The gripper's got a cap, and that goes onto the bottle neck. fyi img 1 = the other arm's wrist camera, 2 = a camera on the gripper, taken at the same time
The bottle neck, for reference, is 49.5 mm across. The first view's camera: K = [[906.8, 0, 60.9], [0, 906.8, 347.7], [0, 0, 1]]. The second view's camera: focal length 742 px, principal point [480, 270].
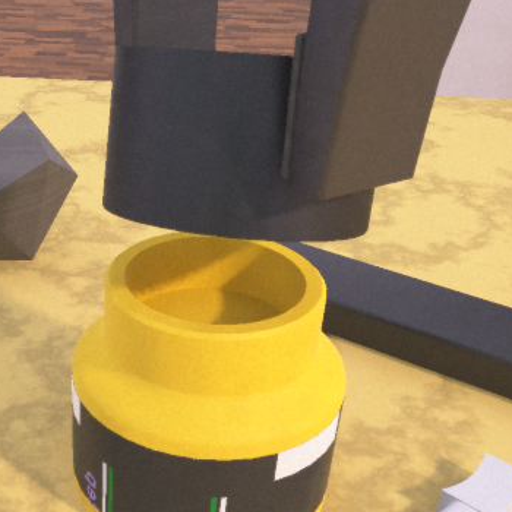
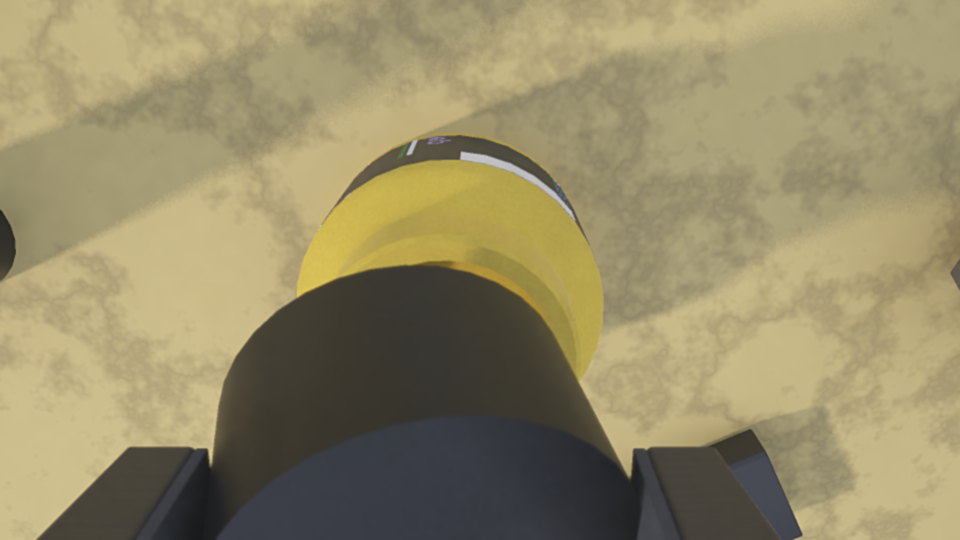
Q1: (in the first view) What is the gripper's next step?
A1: Swing the cap's back end 16° nearer to the camera, pivoting on its leading end. Move the cap 0.003 m to the left and 0.006 m further from the camera. Then slide it straight on.
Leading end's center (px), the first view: [231, 215]
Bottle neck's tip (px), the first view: [214, 277]
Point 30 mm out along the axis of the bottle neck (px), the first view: [225, 150]
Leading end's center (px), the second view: [400, 413]
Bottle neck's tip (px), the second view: [445, 366]
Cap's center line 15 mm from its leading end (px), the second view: [413, 484]
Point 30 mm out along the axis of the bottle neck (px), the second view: [436, 464]
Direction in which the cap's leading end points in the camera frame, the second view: [-0.22, -0.50, 0.84]
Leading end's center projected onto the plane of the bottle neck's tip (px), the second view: [410, 360]
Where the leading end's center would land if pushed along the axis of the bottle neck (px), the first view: [224, 290]
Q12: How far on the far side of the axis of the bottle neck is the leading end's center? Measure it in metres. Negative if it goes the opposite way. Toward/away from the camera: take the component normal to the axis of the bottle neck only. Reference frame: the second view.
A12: 0.000
